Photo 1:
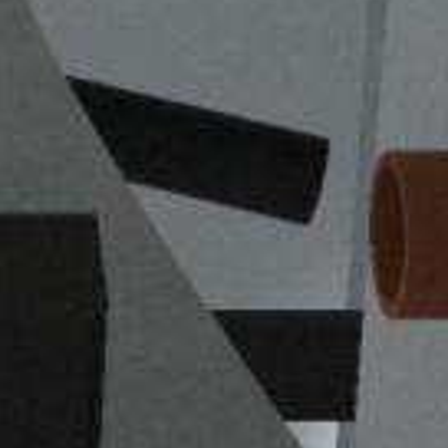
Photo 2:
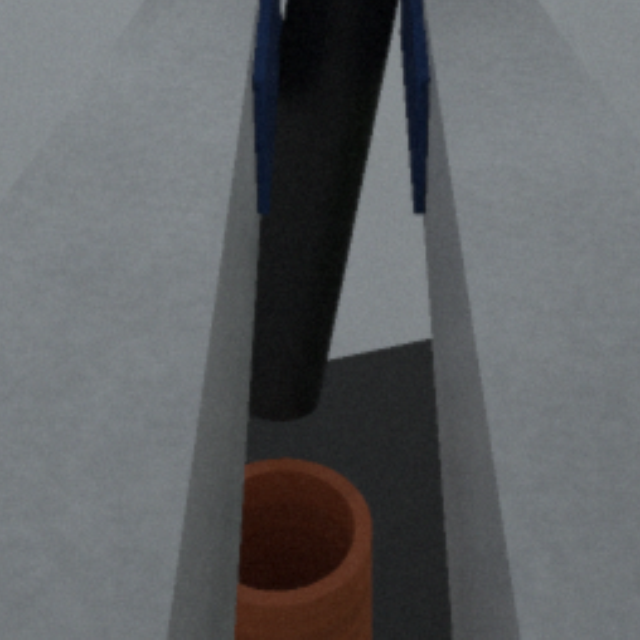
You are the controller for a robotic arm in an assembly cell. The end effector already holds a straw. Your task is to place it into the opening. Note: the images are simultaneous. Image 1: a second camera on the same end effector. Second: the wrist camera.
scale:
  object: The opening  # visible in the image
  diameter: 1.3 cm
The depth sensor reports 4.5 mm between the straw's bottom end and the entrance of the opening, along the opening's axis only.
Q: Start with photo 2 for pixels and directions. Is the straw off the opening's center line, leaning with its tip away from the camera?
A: No

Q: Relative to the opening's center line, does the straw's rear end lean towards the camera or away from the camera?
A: Away

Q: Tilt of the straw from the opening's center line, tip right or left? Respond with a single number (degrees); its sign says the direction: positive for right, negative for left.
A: -11

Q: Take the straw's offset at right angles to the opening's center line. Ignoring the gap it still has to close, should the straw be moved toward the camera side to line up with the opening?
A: Yes

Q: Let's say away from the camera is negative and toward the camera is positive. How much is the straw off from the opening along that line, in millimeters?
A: -12.0 mm
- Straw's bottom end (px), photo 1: (317, 182)
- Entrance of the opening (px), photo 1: (388, 234)
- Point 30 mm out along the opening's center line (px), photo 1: (71, 235)
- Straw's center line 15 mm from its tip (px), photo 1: (171, 146)
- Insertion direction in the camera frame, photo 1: [1.00, 0.00, 0.00]
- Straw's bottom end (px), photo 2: (270, 390)
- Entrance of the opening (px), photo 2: (279, 528)
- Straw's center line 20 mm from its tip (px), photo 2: (305, 198)
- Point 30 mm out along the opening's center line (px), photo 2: (267, 255)
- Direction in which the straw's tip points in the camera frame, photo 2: [-0.17, 0.92, 0.34]
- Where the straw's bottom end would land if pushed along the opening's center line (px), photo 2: (272, 426)
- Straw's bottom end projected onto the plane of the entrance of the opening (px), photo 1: (362, 181)
